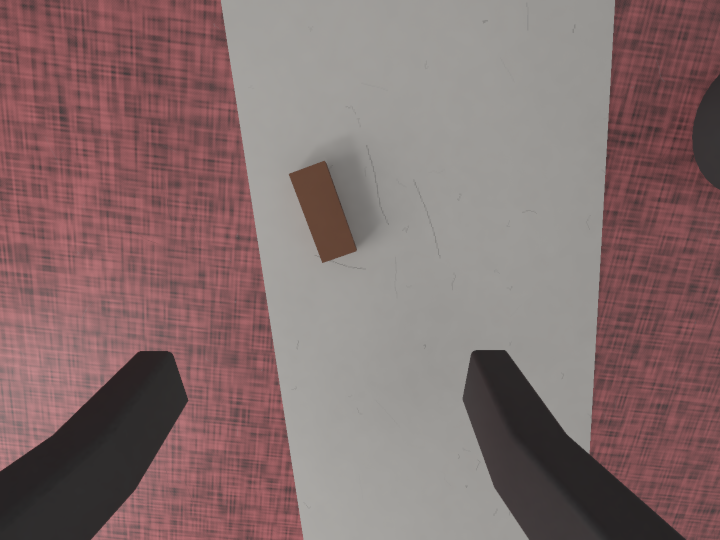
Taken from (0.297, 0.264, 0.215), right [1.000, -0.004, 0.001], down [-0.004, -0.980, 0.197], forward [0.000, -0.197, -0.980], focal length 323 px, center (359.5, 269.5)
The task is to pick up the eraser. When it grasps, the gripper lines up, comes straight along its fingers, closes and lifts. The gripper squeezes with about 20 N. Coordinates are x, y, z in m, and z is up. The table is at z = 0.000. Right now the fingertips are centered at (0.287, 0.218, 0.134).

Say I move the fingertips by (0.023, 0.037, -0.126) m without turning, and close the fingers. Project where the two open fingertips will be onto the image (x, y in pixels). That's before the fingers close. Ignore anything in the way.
(319, 220) and (442, 220)

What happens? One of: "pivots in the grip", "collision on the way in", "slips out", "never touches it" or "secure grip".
collision on the way in

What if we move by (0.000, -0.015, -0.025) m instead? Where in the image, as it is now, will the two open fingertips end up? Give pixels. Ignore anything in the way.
(223, 379) and (441, 378)

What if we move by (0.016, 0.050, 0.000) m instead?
(223, 190) and (544, 189)
